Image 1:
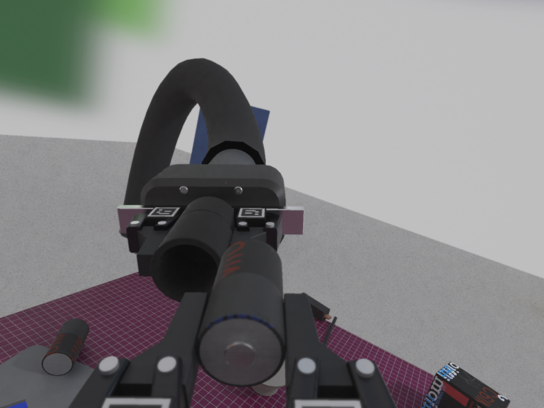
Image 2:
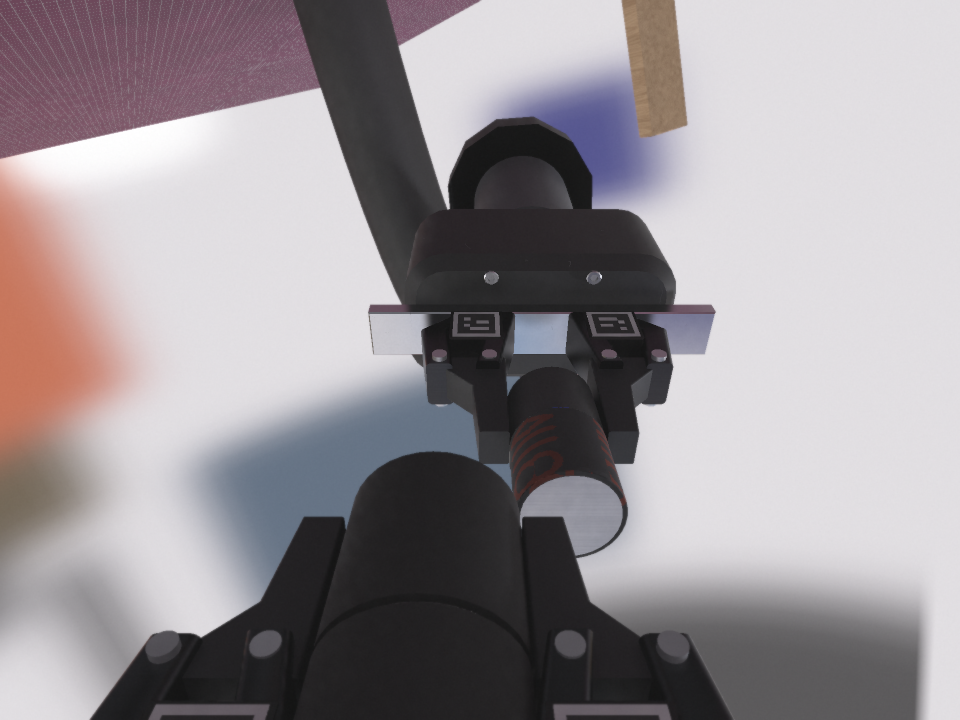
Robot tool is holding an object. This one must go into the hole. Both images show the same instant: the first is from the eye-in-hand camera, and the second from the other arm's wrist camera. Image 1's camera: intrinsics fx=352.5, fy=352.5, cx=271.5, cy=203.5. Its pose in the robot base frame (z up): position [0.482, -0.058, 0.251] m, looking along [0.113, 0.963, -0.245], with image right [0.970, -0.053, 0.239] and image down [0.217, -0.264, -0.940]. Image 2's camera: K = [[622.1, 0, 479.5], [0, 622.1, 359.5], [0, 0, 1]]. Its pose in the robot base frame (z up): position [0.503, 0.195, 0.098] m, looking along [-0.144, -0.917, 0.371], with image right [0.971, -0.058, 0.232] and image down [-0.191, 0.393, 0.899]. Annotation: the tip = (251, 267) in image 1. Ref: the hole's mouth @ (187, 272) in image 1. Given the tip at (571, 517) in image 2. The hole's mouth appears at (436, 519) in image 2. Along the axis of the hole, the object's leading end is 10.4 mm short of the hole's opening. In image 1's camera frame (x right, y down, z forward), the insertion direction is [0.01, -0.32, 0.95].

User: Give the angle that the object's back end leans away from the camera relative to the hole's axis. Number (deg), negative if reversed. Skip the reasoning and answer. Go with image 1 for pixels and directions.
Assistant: 0.0
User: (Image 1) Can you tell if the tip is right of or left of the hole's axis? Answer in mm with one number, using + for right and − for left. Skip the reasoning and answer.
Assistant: +26
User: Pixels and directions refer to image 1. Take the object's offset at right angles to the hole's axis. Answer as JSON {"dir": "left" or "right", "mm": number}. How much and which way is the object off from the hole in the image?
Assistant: {"dir": "right", "mm": 26}
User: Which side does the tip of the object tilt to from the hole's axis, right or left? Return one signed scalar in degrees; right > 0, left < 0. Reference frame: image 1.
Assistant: 0.0
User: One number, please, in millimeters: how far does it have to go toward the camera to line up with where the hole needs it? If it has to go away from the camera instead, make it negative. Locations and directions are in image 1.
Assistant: -17 mm
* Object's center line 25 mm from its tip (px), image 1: (246, 302)
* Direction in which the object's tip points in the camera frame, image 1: [0.01, -0.32, 0.95]
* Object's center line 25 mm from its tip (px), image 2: (558, 453)
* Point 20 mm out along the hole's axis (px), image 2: (441, 461)
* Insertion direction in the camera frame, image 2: [0.00, 0.45, -0.89]
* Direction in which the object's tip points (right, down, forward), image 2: [0.00, 0.45, -0.89]
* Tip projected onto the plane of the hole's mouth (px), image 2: (577, 550)
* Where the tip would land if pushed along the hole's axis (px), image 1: (252, 255)
